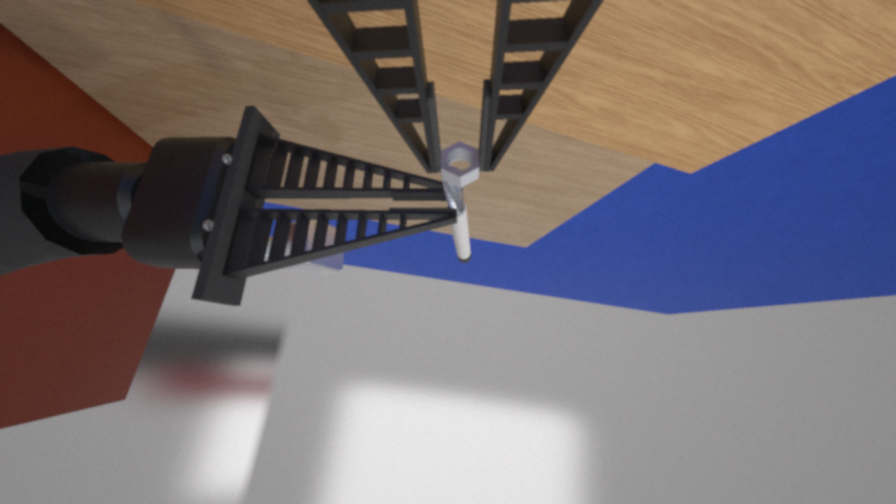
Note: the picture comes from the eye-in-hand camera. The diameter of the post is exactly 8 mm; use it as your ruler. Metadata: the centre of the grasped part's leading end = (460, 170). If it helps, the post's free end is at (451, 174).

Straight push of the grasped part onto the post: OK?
No. Tilt the grasped part's rear end 3° to the left and 4° nearer to the camera, pivoting on its leading end. Shift the grasped part 3.6 mm to the left and 4.4 mm further from the camera. Then slide it straight on.
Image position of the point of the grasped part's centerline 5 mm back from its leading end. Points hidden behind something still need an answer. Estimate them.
(459, 162)
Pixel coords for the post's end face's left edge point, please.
(441, 175)
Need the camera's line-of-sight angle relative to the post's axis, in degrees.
31°
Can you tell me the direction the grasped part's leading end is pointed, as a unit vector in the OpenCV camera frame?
[0.05, 0.36, 0.93]
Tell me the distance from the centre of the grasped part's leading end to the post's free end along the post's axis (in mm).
9.0 mm
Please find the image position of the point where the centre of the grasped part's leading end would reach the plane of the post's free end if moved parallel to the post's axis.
(461, 183)
